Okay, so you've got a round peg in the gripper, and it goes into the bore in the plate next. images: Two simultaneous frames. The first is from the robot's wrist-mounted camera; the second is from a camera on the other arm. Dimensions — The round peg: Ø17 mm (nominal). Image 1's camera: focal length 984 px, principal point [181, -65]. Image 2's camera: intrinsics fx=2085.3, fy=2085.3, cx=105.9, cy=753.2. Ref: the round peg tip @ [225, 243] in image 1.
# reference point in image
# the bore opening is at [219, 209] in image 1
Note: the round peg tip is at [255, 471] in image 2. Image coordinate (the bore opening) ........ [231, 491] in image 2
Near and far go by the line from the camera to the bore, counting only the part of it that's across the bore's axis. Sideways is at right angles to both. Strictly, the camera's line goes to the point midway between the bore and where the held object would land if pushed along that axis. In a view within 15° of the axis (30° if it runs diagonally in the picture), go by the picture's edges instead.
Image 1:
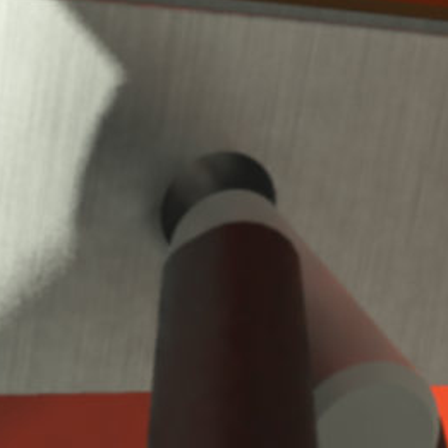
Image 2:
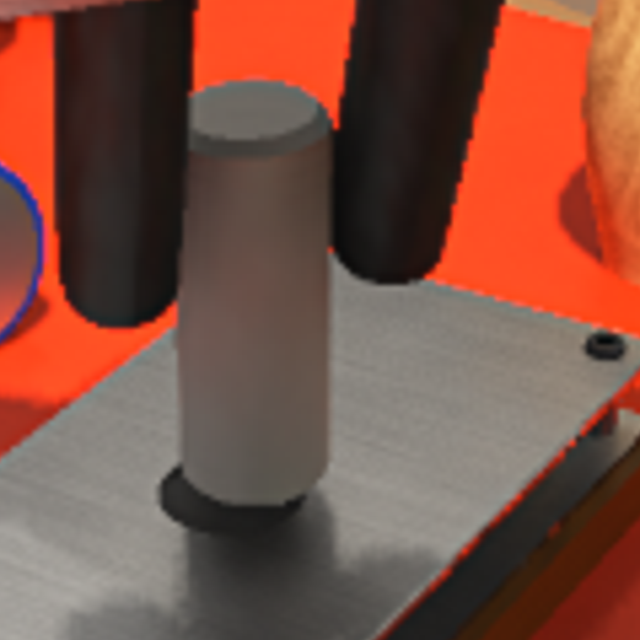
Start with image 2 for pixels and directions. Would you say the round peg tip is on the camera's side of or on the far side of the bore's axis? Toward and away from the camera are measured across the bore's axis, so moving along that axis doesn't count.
Camera's side

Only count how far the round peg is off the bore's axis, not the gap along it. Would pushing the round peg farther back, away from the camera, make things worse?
No

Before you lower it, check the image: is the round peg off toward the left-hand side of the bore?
No

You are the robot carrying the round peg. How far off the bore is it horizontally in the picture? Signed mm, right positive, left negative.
+2.8 mm

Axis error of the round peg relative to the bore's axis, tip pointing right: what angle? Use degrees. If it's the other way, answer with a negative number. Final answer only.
0

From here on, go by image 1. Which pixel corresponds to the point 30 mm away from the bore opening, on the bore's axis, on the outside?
[301, 319]

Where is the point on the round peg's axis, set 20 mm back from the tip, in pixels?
[278, 318]

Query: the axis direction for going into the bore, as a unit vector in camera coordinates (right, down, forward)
[-0.28, -0.16, 0.95]

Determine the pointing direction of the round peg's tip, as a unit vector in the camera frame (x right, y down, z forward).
[-0.28, -0.16, 0.95]

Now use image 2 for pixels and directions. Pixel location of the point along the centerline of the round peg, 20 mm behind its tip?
[252, 318]

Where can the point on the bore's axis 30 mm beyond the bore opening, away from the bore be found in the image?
[223, 260]

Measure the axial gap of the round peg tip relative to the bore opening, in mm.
3.8

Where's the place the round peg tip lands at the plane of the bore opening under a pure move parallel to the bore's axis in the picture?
[256, 498]

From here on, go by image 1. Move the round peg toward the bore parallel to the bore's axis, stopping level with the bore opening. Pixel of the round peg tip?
[217, 231]
